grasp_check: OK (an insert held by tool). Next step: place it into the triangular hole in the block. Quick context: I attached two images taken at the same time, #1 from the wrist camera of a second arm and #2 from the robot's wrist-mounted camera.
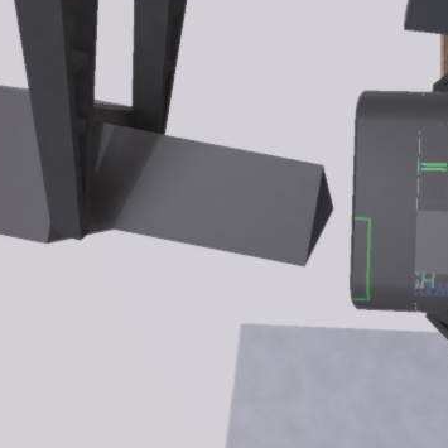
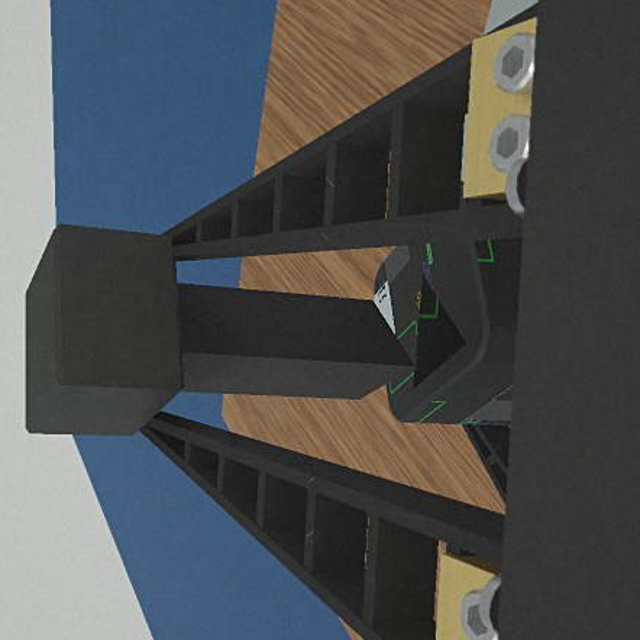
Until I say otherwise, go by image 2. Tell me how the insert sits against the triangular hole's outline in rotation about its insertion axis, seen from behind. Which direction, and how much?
Clockwise, 2.4 degrees
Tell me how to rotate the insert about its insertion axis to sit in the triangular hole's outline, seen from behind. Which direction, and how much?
Counterclockwise, 2.4 degrees
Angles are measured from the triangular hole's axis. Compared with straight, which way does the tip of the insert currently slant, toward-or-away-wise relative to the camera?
Away from the camera
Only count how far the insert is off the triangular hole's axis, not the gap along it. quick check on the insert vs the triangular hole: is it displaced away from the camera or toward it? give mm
away from the camera, 5 mm
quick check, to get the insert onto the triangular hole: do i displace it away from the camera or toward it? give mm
toward the camera, 5 mm
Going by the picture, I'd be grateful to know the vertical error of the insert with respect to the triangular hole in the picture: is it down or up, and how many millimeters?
Down, 5 mm
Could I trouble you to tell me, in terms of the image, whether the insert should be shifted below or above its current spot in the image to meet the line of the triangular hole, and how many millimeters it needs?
Above, 5 mm
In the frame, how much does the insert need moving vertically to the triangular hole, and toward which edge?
5 mm, toward the top edge
